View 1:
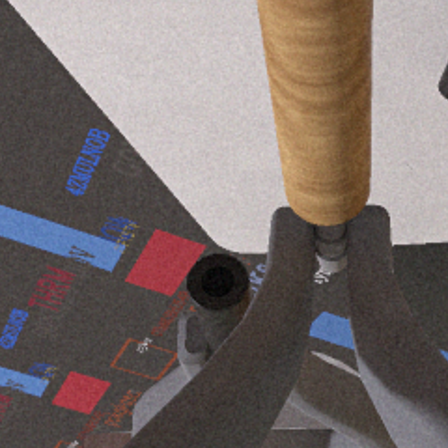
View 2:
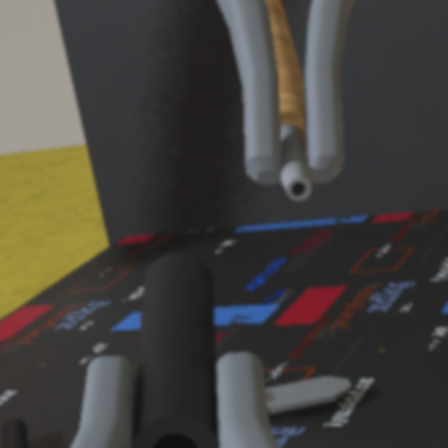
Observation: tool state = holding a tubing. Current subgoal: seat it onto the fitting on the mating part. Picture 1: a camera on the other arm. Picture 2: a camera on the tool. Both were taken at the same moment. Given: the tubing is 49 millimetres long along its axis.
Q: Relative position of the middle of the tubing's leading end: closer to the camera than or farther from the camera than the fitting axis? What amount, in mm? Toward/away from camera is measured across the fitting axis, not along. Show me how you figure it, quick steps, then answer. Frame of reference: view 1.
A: View 1: leading end at (217, 281), fitting at (332, 260)
View 2: leading end at (178, 284), fitting at (298, 189)
Let g be the gap along the axis, d the offset away from view 1's camera, and s the offset to the right in view 1
s ≈ -18.7 mm
In view 1 it looks 2.2 mm out along the axis: 0.35 g - 0.93 d - 0.14 s = 2.2
In view 2 it looks 10.3 mm out along the axis: 0.36 g + 0.86 d + 0.37 s = 10.3
Solving: g = 24.6 mm, d = 9.7 mm
Answer: 9.7 mm farther
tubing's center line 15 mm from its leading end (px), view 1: (226, 309)
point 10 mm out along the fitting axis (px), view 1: (334, 282)
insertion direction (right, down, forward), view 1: [0.03, -0.40, -0.92]
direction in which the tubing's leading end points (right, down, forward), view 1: [0.03, -0.40, -0.92]
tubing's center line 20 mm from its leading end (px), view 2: (177, 344)
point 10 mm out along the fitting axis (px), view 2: (303, 211)
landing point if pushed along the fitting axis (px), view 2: (179, 223)
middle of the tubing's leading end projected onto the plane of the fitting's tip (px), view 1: (199, 227)

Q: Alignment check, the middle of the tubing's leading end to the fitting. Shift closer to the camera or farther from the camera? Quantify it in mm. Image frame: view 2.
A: 4.2 mm closer

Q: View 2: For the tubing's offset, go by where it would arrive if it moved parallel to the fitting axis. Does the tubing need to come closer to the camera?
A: Yes.
